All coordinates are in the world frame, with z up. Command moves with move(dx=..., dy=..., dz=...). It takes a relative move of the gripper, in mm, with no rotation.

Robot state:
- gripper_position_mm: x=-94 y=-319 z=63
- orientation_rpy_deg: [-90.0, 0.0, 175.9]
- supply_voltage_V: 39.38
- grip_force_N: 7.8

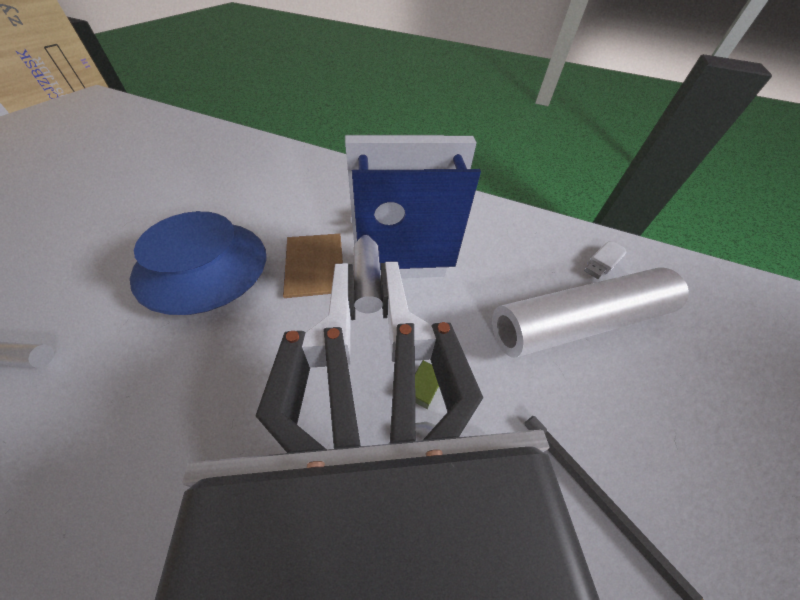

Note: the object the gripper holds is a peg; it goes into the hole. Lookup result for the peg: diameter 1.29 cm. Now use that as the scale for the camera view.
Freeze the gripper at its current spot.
move(dx=0, dy=0, dz=0)
